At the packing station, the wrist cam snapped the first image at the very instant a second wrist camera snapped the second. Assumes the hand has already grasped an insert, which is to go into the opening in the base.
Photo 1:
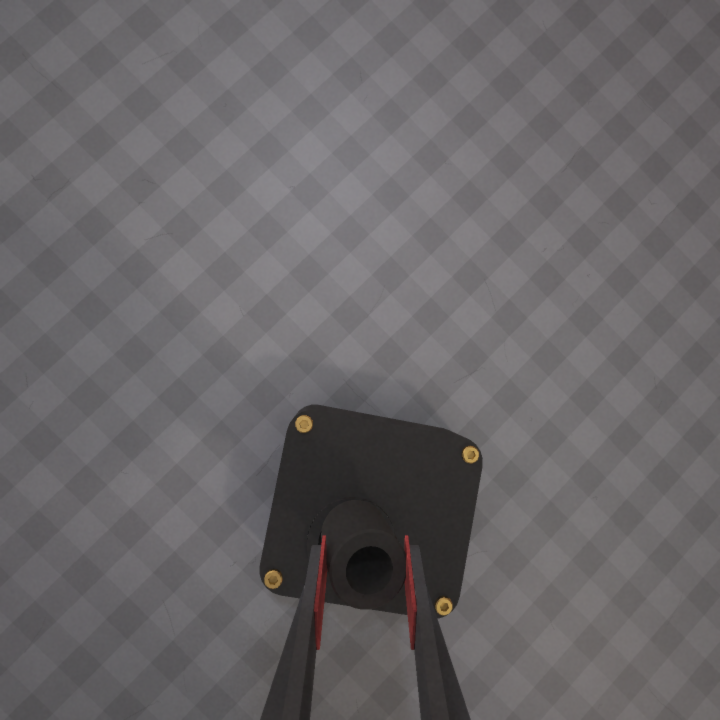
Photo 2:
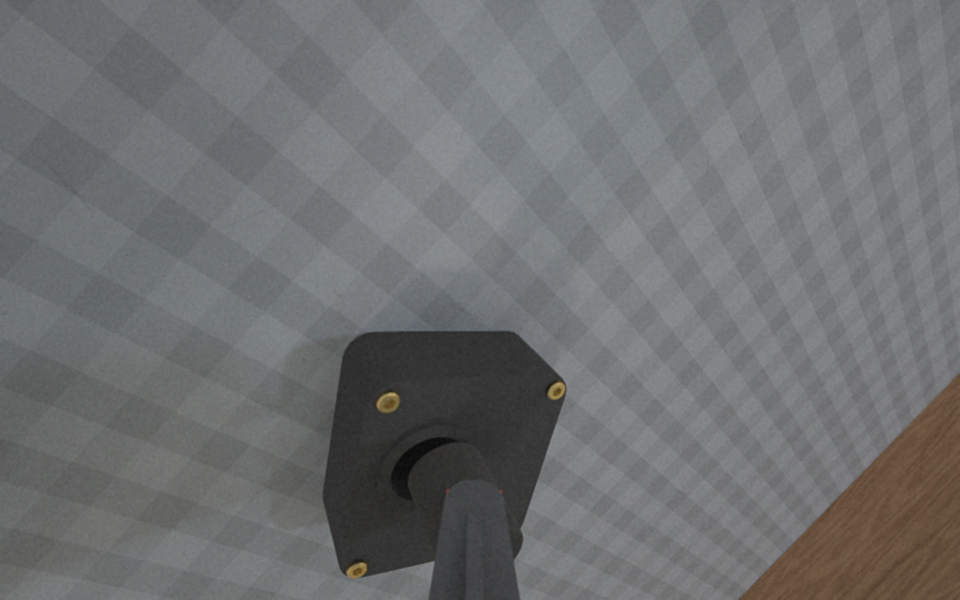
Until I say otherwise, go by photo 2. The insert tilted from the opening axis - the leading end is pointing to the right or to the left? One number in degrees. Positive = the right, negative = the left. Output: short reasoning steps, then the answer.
Leading end at [445, 471]
10 mm back along its center line: [457, 499]
If it were straight, that would be at [458, 496]
The difference has a component of 2.2 px to the left
At about 3.73 px/mm, that's 2.2 / 3.73 = 0.6 mm
Its rear end leans asin(0.6 / 10) = 3° that way, so its leading end points to the right
Answer: 3
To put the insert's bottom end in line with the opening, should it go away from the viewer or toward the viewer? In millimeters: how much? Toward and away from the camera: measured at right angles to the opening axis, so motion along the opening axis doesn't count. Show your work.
Photo 2: leading end at [445, 471], opening at [429, 469]
Photo 1: leading end at [354, 533], opening at [351, 543]
Let g be the gap along the axis, d the offset away from photo 2's camera, and s the offset to the right in photo 2
s ≈ 3.7 mm
In photo 2 it looks 2.7 mm out along the axis: 0.74 g + 0.67 d - 0.01 s = 2.7
In photo 1 it looks 1.3 mm across the axis (right is positive): 0.98 d - 0.2 s = 1.3
Solving: g = 1.8 mm, d = 2.1 mm
Answer: toward, 2.1 mm
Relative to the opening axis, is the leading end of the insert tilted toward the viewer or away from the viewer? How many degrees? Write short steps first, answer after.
Leading end at [445, 471]
10 mm back along its center line: [457, 499]
If it were straight, that would be at [458, 496]
The difference has a component of 1.8 px away from the viewer
At about 2.36 px/mm, that's 1.8 / 2.36 = 0.8 mm
Its rear end leans asin(0.8 / 10) = 5° that way, so its leading end points toward the viewer
Answer: toward, 5 degrees
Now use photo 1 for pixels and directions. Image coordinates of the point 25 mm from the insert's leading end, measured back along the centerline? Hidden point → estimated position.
[367, 565]
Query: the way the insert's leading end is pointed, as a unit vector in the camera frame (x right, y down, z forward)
[-0.18, 0.01, 0.98]
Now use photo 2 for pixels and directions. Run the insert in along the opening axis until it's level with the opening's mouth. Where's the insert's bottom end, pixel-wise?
[443, 467]
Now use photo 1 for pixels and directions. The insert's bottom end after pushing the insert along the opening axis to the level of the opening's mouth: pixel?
[353, 531]
